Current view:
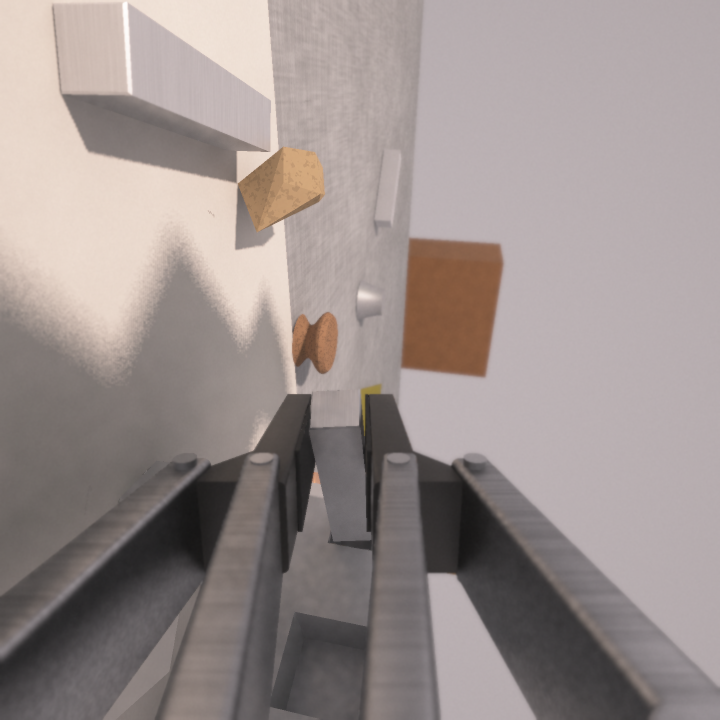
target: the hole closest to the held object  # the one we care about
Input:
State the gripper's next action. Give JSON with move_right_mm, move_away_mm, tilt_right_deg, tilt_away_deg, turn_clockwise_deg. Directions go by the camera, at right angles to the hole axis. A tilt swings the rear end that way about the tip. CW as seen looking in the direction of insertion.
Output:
{"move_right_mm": 0.4, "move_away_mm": 0.1, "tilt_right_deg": 1, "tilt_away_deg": 0, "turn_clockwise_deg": 12}
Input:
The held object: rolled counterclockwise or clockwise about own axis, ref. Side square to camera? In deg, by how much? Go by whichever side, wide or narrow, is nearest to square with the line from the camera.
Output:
8.5 degrees clockwise
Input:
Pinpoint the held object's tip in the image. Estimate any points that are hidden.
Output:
(352, 523)
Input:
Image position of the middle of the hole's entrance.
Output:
(354, 525)
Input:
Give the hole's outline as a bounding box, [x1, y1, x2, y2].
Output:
[329, 503, 378, 549]
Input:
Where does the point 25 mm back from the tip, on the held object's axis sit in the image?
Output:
(347, 485)
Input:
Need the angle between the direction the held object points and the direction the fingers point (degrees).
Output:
60.6
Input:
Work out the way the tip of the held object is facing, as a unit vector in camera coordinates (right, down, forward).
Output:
[0.06, 0.72, 0.69]
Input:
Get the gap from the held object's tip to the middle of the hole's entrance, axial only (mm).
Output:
2
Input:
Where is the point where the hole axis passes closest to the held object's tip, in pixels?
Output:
(354, 522)
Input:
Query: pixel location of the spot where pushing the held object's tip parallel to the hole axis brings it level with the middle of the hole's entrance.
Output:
(353, 526)
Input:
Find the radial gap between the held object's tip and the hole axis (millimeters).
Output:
0
